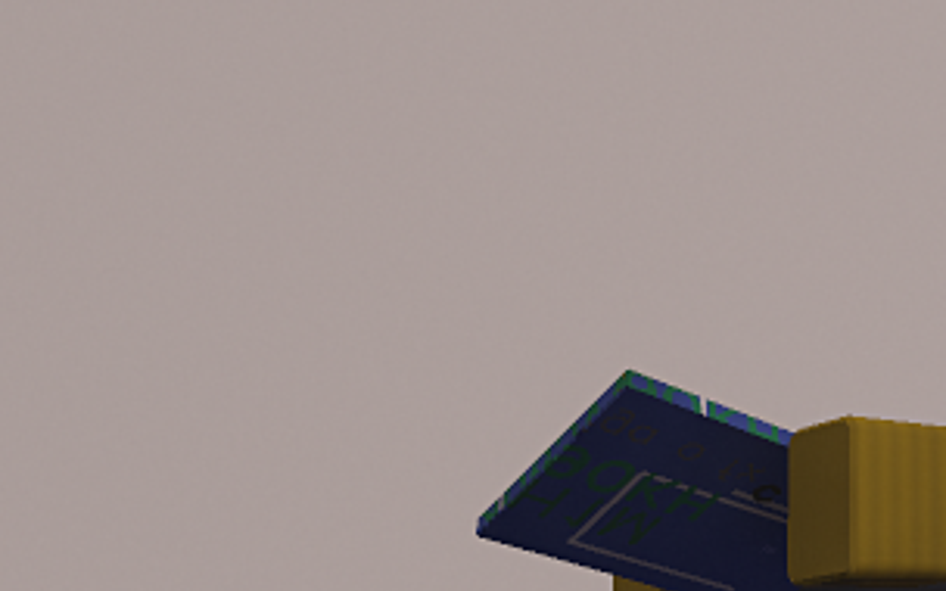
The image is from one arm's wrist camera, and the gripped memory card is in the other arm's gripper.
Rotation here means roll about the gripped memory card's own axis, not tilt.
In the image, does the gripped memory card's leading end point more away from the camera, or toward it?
toward
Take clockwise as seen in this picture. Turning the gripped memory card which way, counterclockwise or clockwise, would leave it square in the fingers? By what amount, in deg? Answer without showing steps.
clockwise, 27°
